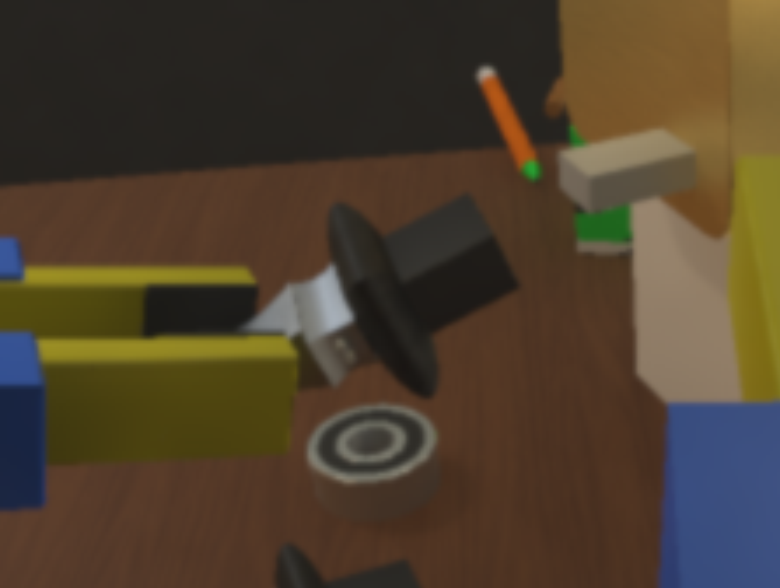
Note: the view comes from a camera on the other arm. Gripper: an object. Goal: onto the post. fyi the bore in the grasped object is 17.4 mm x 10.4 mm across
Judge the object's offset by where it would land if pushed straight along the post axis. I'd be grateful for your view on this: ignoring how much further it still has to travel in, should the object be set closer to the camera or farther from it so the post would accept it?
farther
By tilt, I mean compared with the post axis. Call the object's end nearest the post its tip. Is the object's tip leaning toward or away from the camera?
It's leaning toward the camera.
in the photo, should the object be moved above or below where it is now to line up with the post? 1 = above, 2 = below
1
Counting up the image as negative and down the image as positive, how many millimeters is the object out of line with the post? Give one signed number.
+7.5 mm
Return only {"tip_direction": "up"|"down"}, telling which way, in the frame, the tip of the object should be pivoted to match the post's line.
{"tip_direction": "down"}
